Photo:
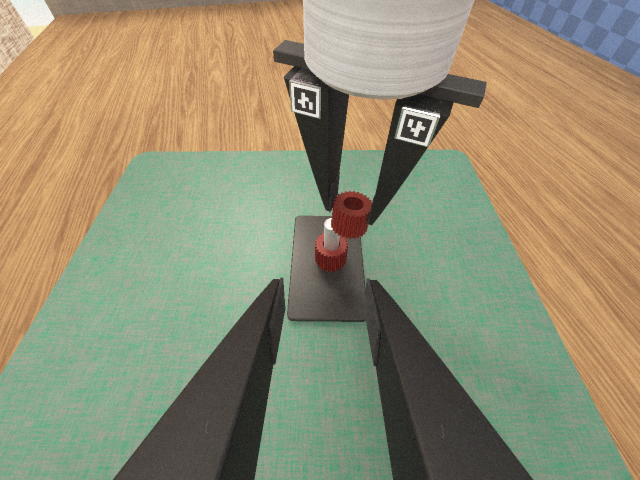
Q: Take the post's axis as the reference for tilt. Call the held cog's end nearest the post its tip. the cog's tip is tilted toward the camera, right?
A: yes
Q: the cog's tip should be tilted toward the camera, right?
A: no
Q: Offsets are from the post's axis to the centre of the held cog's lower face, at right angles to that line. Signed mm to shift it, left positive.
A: 13.7 mm
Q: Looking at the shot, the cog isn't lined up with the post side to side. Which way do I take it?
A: Left
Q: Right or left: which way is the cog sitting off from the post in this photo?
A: right
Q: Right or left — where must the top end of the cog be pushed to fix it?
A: It must be pushed to the left.
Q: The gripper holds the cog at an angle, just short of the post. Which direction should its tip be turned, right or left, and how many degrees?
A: Right, 4 degrees
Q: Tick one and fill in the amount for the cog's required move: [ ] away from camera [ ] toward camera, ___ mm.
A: Away from camera, 3.8 mm
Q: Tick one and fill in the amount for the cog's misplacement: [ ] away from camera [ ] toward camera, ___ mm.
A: Toward camera, 3.8 mm
